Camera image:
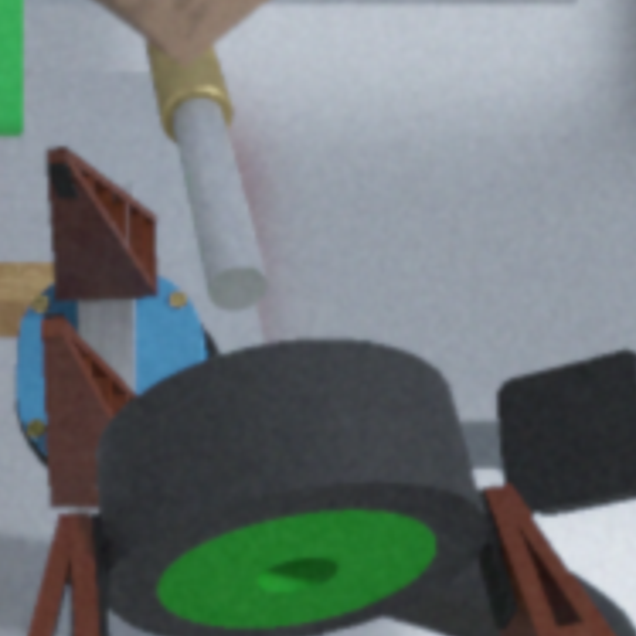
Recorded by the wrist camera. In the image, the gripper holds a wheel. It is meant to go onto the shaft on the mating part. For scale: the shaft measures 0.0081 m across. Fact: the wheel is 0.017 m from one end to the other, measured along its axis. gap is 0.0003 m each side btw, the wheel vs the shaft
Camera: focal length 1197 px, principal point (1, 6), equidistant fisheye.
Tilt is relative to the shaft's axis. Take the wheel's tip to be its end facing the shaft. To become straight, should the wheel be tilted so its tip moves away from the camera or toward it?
It should be tilted so its tip moves away from the camera.

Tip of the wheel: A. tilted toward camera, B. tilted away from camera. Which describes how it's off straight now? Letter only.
A

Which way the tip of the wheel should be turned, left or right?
It should be turned to the left.

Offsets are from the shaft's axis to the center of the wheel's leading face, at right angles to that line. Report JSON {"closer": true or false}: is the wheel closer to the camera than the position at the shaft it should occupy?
{"closer": true}
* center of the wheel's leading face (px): (276, 438)
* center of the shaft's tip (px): (237, 289)
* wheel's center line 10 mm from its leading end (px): (288, 515)
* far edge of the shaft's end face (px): (242, 309)
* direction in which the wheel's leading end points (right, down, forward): [-0.01, -0.62, 0.78]
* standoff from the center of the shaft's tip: 29.3 mm
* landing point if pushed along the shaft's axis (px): (237, 268)
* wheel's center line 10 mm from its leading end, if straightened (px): (291, 507)
